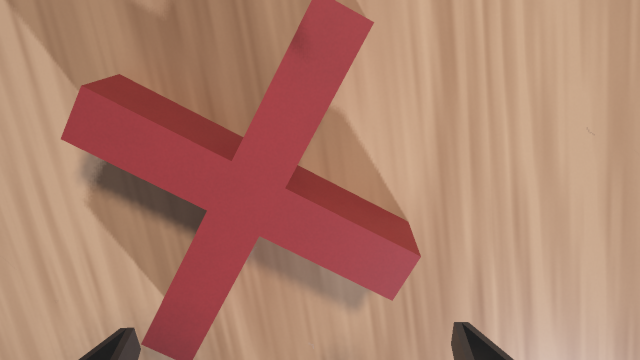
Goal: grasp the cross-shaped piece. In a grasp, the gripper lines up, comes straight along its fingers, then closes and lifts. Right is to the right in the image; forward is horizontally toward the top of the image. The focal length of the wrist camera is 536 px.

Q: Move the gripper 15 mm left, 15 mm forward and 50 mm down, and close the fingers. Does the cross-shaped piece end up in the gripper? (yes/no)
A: yes

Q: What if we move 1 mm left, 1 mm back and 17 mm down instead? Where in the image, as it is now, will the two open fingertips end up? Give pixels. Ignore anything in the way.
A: (158, 304) and (434, 298)

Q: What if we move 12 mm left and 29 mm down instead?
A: (132, 274) and (384, 269)

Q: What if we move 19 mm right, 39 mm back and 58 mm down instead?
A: (263, 337) and (464, 334)
